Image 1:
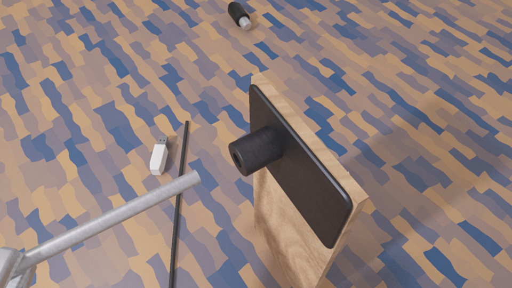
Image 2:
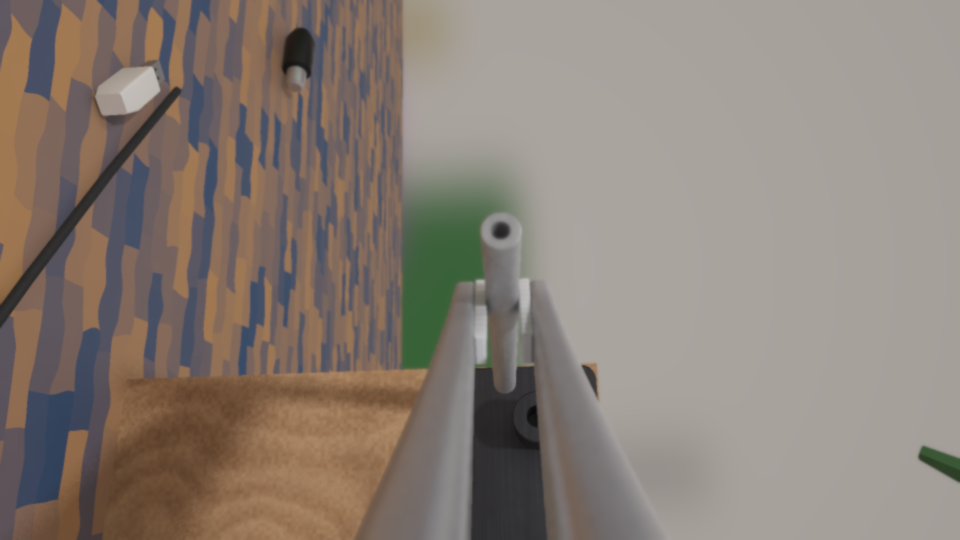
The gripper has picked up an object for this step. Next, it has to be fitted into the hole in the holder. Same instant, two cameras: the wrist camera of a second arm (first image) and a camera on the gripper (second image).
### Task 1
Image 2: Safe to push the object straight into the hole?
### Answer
Not yet. Tilt the object's rear end 2.7 degrees left, pivoting on its leading end. Move the object 9.9 mm right and 7.6 mm toward the bottom of the picture. Then push it straight in.

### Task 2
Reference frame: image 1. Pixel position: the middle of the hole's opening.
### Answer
(237, 160)

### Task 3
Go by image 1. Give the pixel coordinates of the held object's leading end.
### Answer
(197, 176)

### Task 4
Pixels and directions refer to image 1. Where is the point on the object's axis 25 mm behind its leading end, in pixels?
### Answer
(147, 200)

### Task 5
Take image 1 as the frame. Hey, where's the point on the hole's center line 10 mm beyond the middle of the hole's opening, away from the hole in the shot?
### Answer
(217, 170)

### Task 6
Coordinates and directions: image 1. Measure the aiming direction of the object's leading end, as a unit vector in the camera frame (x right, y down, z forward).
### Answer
[0.85, -0.41, 0.33]

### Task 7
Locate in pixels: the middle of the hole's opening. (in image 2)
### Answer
(537, 416)

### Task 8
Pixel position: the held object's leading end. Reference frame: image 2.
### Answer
(504, 382)

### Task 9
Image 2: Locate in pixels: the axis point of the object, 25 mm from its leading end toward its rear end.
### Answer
(504, 363)

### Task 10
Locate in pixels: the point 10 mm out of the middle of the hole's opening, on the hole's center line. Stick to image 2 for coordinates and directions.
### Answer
(537, 410)

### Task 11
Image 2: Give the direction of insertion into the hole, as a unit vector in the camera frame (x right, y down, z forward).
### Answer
[0.08, 0.36, 0.93]

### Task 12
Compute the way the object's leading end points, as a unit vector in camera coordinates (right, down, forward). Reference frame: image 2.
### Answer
[0.04, 0.35, 0.93]

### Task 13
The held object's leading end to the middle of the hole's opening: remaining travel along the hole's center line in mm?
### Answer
17.3 mm

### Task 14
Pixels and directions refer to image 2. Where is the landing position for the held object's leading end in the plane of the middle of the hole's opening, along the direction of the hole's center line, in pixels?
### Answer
(507, 393)

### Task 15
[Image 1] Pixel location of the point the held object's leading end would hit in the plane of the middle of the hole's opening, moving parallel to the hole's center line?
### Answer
(230, 159)

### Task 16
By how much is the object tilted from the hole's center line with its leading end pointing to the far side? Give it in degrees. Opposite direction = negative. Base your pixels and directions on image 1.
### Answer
2.4

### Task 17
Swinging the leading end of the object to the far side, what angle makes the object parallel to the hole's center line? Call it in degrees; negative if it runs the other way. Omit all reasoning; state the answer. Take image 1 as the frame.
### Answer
-2.4
